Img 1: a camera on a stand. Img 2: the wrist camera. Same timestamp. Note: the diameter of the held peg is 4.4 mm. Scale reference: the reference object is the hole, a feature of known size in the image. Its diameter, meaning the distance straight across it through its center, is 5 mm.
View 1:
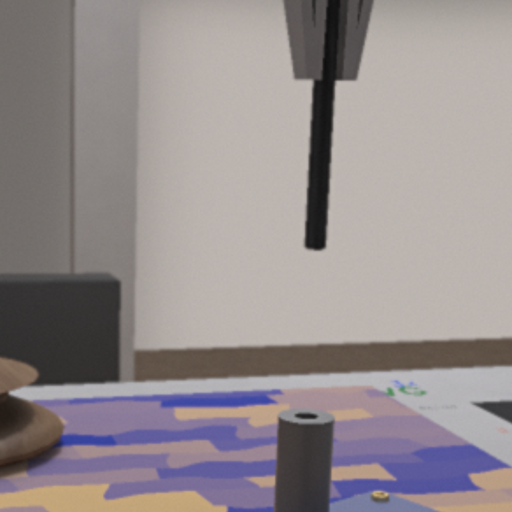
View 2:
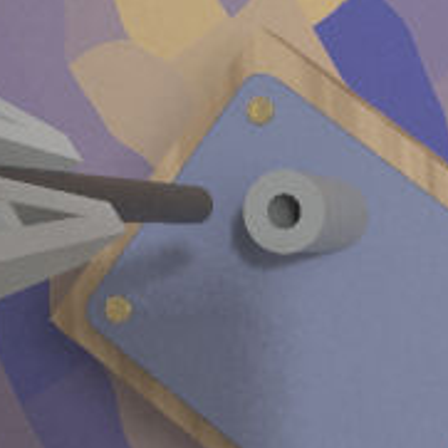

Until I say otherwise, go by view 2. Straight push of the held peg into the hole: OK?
Yes. It's lined up and straight, so slide it straight in.
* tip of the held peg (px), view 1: (315,249)
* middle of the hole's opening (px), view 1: (306,416)
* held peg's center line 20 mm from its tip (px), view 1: (320,146)
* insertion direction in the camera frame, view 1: [-0.04, 0.97, 0.24]
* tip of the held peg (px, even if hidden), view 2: (196,205)
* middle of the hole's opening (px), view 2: (283,211)
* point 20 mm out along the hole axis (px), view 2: (237,208)
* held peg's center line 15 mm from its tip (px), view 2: (146,201)
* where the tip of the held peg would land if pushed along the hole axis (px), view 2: (283,211)
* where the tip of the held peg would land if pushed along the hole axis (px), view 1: (306,416)
